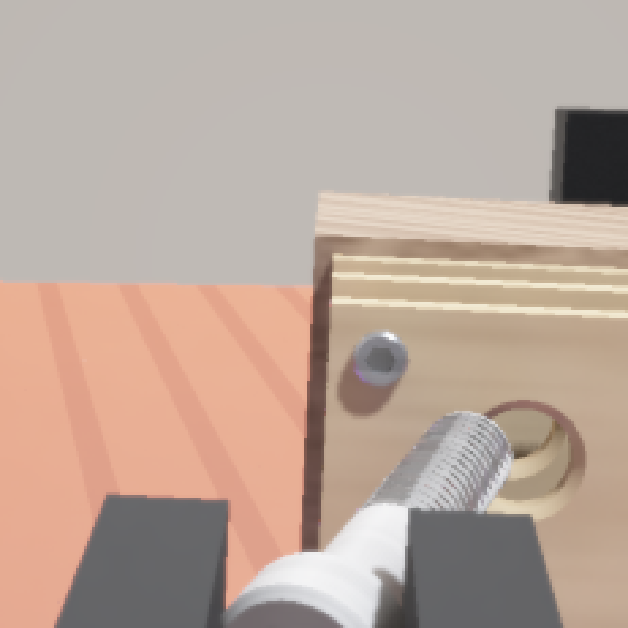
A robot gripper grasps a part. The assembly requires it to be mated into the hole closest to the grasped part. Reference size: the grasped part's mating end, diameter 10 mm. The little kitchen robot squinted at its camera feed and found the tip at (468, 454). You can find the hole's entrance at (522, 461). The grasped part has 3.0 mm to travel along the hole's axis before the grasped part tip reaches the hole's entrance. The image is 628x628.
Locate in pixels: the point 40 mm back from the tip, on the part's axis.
(341, 616)

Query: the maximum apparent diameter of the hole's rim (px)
103 px

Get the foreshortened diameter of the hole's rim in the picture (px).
99 px

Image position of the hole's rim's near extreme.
(508, 413)

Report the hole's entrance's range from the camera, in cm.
20.5 cm

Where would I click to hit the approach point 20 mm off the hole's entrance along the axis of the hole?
(542, 514)

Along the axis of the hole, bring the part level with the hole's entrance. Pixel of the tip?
(466, 447)

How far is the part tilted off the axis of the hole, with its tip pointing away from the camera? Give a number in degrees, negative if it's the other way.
-1

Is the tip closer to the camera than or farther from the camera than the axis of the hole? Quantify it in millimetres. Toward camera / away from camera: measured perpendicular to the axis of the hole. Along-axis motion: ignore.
Closer, 3.3 mm

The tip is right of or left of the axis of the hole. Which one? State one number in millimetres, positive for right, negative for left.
-5.3

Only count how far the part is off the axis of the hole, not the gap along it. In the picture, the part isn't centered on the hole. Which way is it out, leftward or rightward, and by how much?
Leftward, 5.3 mm

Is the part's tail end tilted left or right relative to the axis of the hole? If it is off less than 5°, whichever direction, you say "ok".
Left

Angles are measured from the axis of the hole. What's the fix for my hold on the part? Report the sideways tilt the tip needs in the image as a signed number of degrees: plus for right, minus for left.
-20°

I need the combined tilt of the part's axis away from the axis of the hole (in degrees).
21°
